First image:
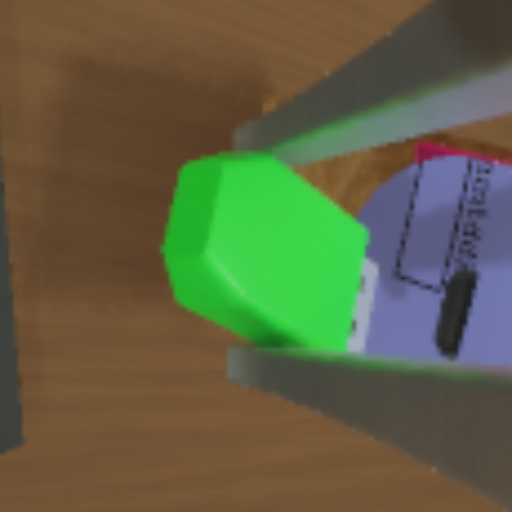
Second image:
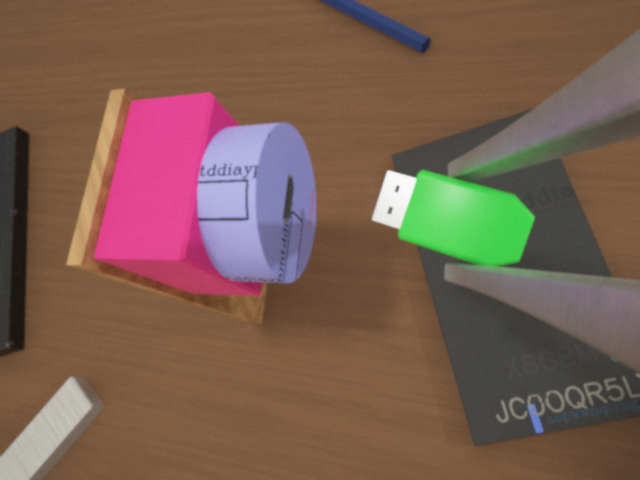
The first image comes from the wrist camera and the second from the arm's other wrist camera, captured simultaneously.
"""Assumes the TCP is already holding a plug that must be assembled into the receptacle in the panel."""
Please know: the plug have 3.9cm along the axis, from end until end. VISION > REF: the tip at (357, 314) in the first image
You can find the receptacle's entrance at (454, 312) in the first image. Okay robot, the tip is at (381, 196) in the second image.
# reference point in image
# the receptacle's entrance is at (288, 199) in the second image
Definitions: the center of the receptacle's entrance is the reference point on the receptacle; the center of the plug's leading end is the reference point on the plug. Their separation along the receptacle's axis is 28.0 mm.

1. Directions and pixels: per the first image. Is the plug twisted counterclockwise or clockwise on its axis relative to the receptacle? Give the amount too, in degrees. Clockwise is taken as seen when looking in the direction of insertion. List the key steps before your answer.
Across its tip, its midline runs from (347, 363) to (365, 267)
Matched to the receptacle, that would run from (336, 360) to (377, 269)
So it's rolled about 16° counterclockwise
Answer: Counterclockwise, 16 degrees
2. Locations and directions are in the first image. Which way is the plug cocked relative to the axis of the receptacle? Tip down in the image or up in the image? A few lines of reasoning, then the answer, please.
Tip at (357, 314)
30 mm back along its center line: (238, 237)
If it were straight, that would be at (213, 315)
The difference has a component of 77.7 px up in the image
At about 8.45 px/mm, that's 77.7 / 8.45 = 9.2 mm
Its back end leans asin(9.2 / 30) = 18° that way, so its tip points down in the image
Answer: Down
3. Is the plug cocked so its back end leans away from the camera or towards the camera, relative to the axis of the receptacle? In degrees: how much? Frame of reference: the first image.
Towards, 6 degrees
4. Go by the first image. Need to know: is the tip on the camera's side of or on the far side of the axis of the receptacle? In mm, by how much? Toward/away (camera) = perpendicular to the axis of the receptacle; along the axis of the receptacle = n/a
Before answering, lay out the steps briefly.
The first image: tip at (357, 314), receptacle at (454, 312)
The second image: tip at (381, 196), receptacle at (288, 199)
Let g be the gap along the axis, d the offset away from the first image's camera, and s the offset downward in the first image
s ≈ 0.2 mm
In the first image it looks 13.8 mm out along the axis: 0.5 g + 0.87 d = 13.8
In the second image it looks 25.9 mm out along the axis: 0.93 g + 0.38 d + 0.03 s = 25.9
Solving: g = 27.9 mm, d = -0.2 mm
Answer: Camera's side, 0.2 mm
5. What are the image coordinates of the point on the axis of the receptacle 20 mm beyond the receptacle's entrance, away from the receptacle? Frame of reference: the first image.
(388, 312)
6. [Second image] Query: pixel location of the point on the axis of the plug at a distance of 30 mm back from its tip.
(489, 228)
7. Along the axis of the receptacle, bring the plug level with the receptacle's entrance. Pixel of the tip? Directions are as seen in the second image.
(288, 198)
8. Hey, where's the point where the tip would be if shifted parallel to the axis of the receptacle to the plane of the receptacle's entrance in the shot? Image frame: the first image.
(454, 313)
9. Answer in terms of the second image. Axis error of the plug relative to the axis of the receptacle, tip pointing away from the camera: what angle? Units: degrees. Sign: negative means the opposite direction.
7
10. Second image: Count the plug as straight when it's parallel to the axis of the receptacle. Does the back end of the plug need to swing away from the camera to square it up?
Yes
